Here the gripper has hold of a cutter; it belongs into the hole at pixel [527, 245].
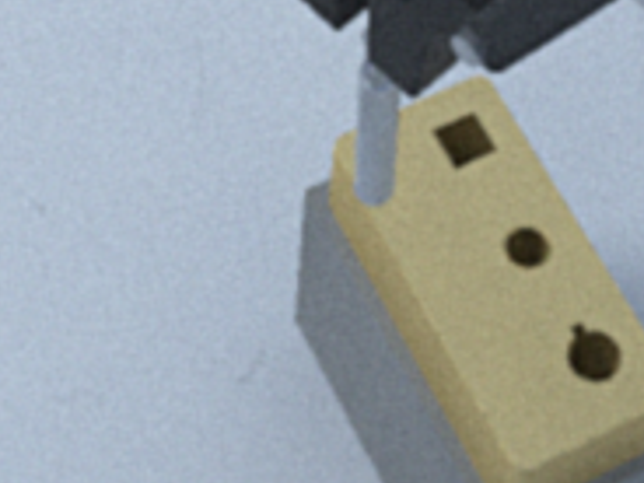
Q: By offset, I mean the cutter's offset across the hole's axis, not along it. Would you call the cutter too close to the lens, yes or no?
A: Yes
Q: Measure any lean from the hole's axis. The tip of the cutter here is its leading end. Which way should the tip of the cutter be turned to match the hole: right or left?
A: Left
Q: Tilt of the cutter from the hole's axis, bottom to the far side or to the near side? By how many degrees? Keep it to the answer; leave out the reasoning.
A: 2° to the near side
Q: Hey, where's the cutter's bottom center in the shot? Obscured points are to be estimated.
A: (374, 189)
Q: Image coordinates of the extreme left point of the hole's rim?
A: (506, 241)
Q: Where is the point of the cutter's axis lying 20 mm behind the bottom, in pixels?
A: (377, 120)
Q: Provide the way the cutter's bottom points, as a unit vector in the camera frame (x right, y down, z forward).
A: [-0.02, 0.64, 0.76]
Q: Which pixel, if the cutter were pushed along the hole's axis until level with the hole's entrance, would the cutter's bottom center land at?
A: (358, 318)
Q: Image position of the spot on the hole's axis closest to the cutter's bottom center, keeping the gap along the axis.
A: (558, 113)
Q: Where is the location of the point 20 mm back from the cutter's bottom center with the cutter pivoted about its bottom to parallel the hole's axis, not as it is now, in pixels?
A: (382, 124)
